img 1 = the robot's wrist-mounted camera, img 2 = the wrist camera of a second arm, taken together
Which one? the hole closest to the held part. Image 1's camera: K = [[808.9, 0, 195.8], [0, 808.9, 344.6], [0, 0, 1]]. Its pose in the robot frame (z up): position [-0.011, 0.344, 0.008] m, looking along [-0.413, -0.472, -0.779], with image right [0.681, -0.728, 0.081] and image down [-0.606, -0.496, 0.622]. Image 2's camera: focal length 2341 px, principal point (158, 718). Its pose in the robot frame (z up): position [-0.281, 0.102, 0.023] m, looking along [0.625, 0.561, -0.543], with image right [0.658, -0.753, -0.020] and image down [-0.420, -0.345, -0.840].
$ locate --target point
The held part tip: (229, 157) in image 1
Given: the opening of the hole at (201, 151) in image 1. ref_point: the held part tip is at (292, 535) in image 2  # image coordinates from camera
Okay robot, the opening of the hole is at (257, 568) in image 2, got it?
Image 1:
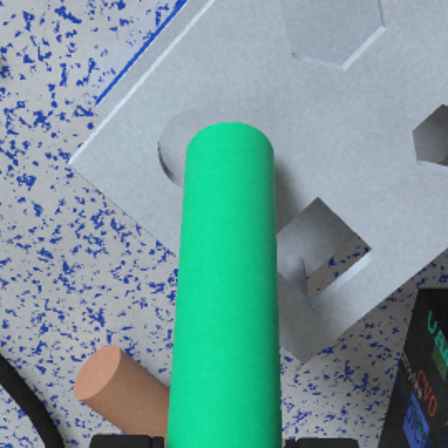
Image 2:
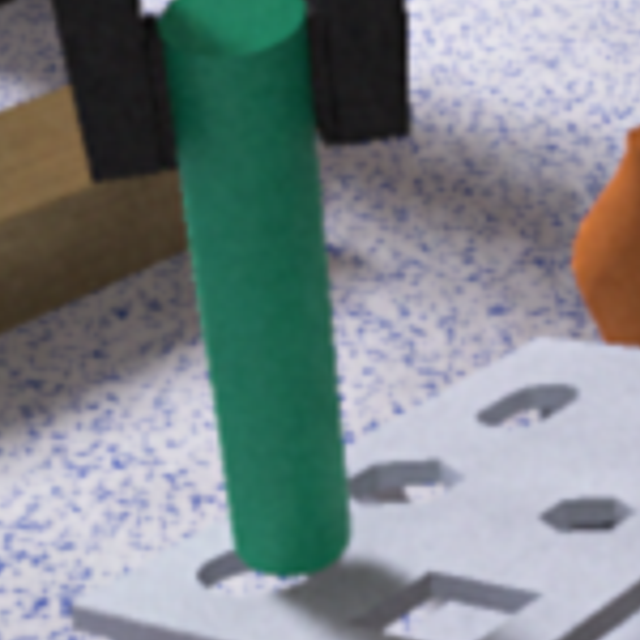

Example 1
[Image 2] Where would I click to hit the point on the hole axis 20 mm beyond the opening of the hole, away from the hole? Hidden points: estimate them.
(239, 437)

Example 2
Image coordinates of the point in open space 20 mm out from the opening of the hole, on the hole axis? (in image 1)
(198, 188)

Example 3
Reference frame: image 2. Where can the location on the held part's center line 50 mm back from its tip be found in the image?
(258, 250)

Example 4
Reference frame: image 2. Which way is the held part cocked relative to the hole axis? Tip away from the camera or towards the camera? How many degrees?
away, 22°

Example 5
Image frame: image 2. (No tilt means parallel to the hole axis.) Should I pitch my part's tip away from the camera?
No.

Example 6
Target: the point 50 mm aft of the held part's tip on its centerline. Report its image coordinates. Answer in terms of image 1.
(225, 370)

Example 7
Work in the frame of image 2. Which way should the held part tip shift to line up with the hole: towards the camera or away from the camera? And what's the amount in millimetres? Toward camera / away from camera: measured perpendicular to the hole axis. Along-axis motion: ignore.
towards, 0.4 mm

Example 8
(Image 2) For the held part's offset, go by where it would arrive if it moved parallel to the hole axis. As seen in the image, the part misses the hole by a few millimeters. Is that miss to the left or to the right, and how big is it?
To the right, 5.5 mm

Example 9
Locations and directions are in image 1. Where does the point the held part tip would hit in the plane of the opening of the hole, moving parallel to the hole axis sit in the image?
(229, 150)

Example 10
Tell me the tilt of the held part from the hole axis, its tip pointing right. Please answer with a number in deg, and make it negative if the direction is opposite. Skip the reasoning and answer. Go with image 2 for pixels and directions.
0

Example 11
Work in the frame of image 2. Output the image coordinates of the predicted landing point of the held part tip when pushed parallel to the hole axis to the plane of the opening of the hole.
(295, 562)
